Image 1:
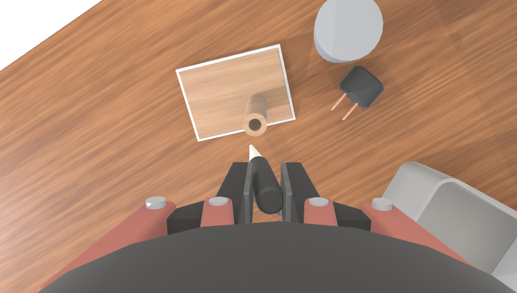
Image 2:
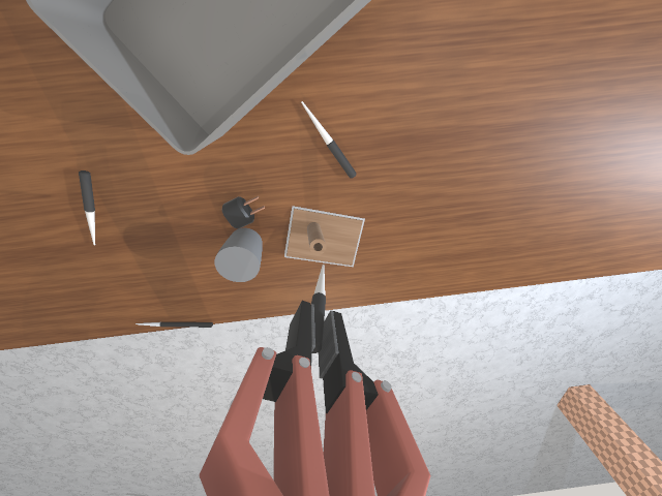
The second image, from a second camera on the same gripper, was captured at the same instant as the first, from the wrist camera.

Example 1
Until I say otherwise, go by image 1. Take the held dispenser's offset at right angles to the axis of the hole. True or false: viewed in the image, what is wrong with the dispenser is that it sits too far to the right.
False
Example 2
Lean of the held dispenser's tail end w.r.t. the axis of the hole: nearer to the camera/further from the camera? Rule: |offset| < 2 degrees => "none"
Nearer
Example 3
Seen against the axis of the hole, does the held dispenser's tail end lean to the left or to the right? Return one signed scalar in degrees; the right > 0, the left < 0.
+5
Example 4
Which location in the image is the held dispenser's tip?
x=251, y=145
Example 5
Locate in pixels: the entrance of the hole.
x=255, y=124
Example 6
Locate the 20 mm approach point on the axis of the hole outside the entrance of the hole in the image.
x=254, y=133
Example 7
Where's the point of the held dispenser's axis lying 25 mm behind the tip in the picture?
x=254, y=155
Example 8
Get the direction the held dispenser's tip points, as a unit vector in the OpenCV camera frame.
[-0.09, -0.21, 0.97]
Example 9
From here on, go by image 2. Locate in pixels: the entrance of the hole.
x=318, y=247
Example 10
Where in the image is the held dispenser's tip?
x=323, y=265
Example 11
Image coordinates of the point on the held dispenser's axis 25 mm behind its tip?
x=321, y=281
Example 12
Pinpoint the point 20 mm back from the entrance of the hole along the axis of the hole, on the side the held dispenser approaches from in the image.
x=319, y=254
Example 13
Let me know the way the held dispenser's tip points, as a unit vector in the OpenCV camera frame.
[0.03, -0.41, 0.91]
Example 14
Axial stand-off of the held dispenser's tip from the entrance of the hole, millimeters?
Hard to tell from this far: about 23 to 49 mm. A closer look would settle it.
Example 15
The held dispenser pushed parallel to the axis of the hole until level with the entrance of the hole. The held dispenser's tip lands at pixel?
x=318, y=247
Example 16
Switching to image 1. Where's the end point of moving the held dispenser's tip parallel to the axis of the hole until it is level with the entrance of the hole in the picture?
x=253, y=124
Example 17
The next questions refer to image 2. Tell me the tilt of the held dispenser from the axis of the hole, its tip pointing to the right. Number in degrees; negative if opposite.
+10
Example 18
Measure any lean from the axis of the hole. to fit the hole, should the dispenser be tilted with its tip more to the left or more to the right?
left
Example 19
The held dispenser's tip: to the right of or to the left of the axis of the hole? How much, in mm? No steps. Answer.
Right, 0.7 mm
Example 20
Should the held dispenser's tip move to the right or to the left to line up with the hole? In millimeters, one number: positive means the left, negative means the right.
+0.7
